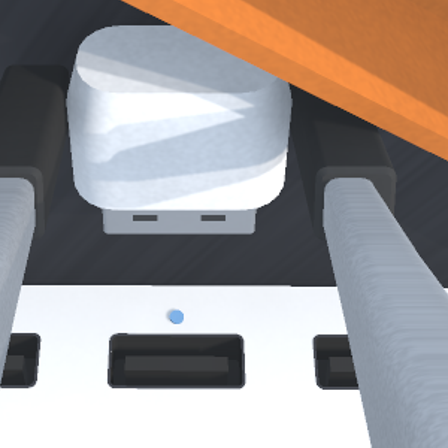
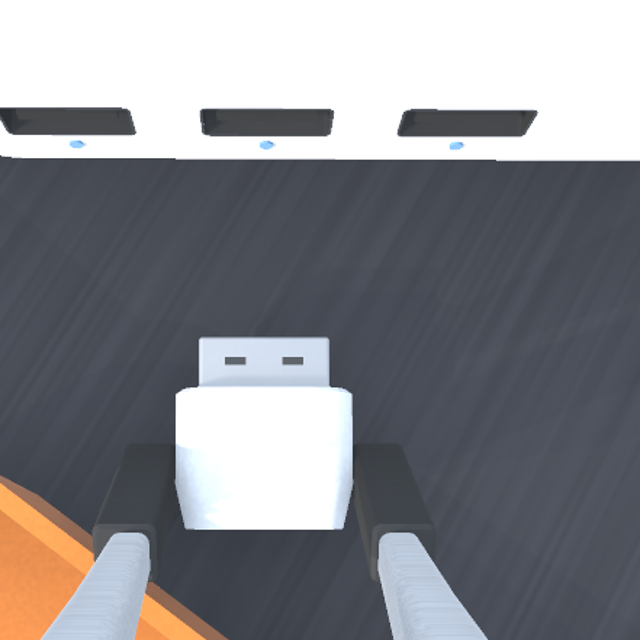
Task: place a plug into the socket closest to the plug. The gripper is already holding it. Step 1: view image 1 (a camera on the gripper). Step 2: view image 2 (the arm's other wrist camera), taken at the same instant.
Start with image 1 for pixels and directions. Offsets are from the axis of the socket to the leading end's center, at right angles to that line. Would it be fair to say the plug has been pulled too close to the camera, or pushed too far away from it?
pushed
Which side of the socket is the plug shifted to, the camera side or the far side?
The far side, 4 mm.
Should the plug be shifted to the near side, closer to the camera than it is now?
Yes
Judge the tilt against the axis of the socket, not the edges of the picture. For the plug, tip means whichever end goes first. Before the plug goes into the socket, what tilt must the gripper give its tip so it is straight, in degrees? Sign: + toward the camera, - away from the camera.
-5°
